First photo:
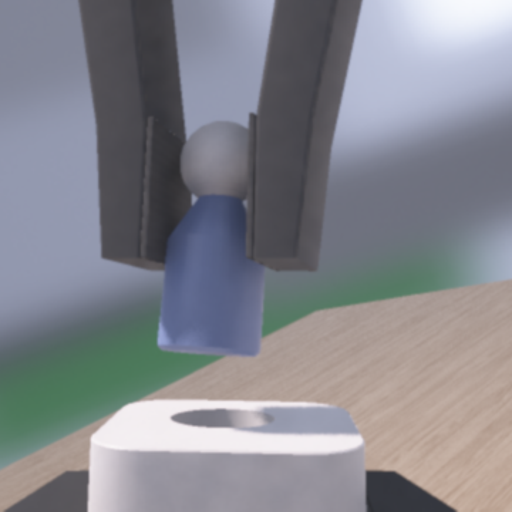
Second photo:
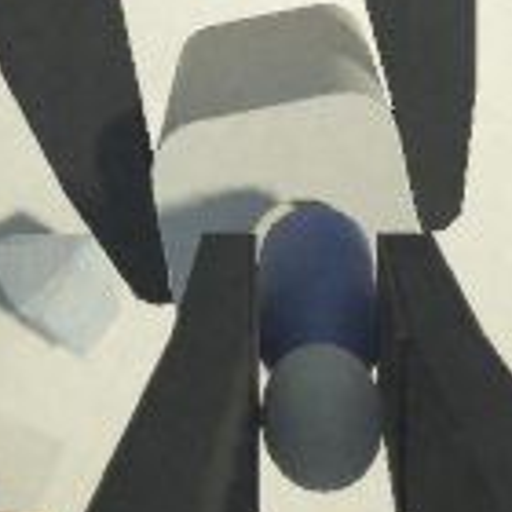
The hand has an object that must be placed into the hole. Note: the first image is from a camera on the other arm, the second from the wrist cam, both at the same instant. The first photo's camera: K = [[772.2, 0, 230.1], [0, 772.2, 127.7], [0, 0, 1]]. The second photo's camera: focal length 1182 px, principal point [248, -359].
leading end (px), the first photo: [208, 353]
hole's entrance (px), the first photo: [222, 417]
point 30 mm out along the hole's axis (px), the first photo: [225, 177]
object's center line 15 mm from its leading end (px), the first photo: [217, 231]
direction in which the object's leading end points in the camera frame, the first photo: [-0.07, 0.95, -0.31]
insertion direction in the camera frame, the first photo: [-0.01, 0.98, -0.18]
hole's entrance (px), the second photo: [304, 255]
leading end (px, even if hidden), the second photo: [316, 258]
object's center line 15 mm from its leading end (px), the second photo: [319, 348]
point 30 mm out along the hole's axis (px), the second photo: [316, 401]
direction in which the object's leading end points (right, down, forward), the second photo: [0.04, -0.08, 1.00]
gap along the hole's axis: 8.0 mm
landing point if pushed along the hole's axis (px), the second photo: [312, 227]
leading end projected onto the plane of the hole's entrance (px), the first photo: [207, 422]
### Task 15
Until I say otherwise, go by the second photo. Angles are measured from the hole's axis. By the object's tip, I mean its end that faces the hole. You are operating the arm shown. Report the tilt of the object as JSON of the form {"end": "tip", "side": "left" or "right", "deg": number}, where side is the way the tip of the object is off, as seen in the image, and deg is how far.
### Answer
{"end": "tip", "side": "right", "deg": 2}
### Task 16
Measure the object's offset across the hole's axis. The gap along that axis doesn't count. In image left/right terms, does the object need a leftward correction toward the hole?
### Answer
Yes
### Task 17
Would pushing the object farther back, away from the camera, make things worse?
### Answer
No
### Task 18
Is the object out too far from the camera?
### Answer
No
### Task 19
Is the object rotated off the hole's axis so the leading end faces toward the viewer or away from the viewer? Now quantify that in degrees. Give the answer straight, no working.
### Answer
toward, 8°
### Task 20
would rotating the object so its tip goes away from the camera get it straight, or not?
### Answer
yes
